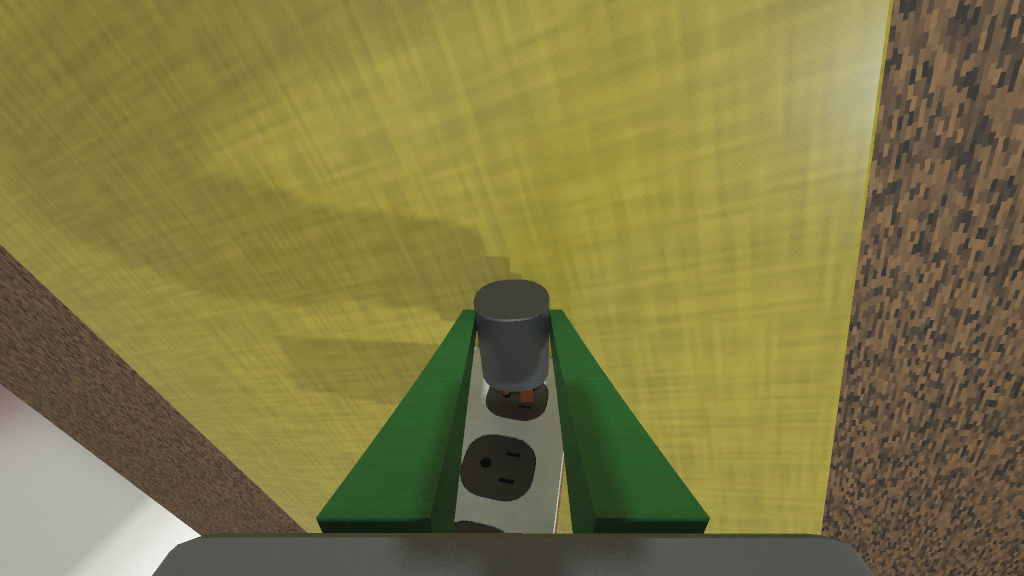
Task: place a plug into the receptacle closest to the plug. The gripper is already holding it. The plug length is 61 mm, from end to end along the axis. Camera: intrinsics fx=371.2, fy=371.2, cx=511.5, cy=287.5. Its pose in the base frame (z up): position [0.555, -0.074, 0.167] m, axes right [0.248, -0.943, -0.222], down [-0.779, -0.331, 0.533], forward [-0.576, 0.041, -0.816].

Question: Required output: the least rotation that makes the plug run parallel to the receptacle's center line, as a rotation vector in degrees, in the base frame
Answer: [0, 1, -1]

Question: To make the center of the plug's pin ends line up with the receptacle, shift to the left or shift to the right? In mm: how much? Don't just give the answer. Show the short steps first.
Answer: Tip at (516, 391), receptacle at (517, 395)
Gap along the axis ≈ 4.3 mm
Pushed straight in, it lands at (516, 397)
Its miss has a component of 0.4 px to the left
Scale that way ≈ 1.86 px/mm
Offset = 0.4 / 1.86 = 0.2 mm
So: 0.2 mm right

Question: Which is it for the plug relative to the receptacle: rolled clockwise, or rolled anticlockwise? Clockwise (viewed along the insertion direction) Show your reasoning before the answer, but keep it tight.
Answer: Across its tip, its midline runs from (501, 392) to (532, 391)
Matched to the receptacle, that would run from (501, 389) to (532, 394)
So it's rolled about 13° anticlockwise
So: anticlockwise

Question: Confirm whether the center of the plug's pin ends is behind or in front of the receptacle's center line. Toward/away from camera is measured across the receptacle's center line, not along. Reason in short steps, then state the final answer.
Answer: Tip at (516, 391), receptacle at (517, 395)
Gap along the axis ≈ 4.3 mm
Pushed straight in, it lands at (516, 397)
Its miss has a component of 1.6 px toward the viewer
Scale that way ≈ 1.47 px/mm
Offset = 1.6 / 1.47 = 1.1 mm
So: in front

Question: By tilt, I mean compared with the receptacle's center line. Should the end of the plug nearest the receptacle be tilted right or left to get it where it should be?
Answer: left

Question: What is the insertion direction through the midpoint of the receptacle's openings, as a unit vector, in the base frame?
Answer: [-0.96, -0.27, 0.00]

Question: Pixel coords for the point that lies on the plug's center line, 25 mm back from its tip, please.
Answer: (514, 357)

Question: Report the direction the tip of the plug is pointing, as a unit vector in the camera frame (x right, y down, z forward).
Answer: [0.05, 0.83, 0.56]

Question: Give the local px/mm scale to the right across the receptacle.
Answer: 1.9

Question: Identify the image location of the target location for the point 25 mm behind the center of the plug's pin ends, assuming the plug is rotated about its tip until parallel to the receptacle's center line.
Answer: (516, 357)
